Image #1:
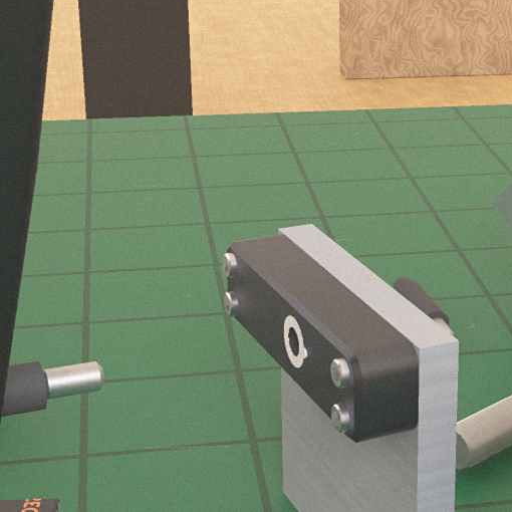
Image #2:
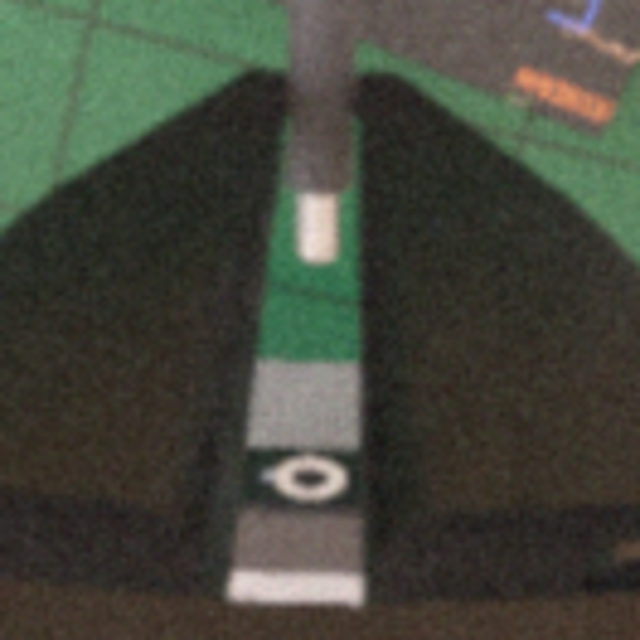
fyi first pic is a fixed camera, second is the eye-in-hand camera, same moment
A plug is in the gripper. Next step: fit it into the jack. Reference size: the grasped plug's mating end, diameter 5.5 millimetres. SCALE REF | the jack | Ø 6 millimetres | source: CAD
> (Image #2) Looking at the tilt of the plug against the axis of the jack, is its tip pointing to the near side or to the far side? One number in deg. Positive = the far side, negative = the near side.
1

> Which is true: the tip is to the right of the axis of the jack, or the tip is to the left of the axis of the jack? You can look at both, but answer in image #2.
right

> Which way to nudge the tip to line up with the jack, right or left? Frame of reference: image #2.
left

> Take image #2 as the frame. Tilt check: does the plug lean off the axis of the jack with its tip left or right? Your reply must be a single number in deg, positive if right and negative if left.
0
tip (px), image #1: (101, 375)
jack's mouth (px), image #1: (293, 341)
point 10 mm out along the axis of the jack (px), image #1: (245, 350)
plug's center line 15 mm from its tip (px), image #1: (18, 388)
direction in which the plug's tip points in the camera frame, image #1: [0.88, -0.12, 0.46]
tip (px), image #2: (318, 256)
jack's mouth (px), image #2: (309, 478)
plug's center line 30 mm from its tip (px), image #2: (322, 49)
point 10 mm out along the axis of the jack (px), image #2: (310, 424)
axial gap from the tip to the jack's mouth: 37.9 mm
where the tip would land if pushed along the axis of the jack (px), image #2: (315, 478)
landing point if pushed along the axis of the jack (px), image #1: (292, 339)
